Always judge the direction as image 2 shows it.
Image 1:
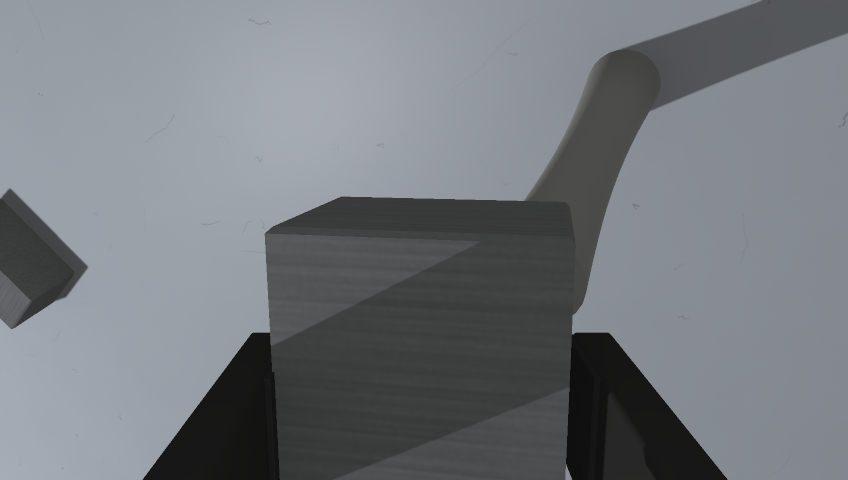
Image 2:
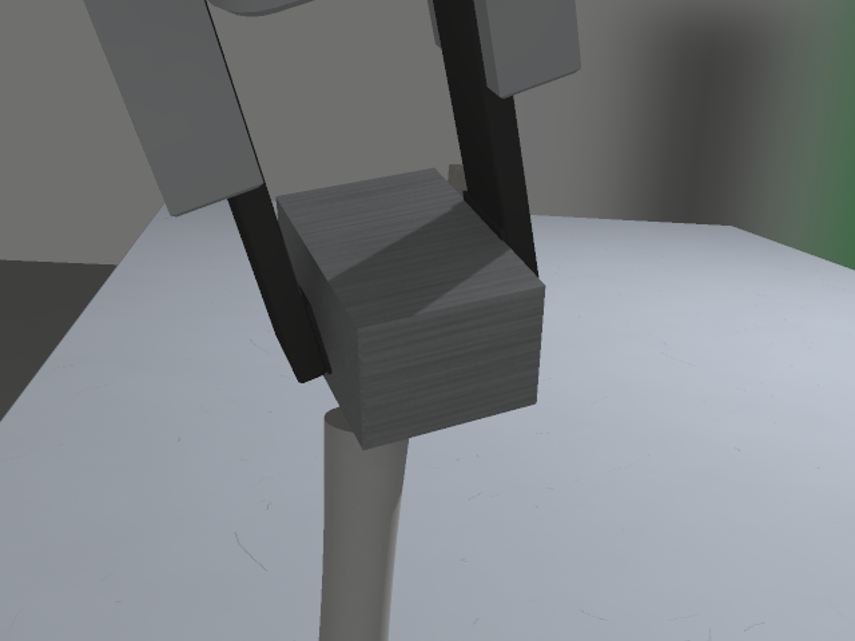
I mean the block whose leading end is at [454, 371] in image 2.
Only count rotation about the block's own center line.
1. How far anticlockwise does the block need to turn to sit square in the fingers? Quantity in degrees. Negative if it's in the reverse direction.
+11.0
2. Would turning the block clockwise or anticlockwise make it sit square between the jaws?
Anticlockwise
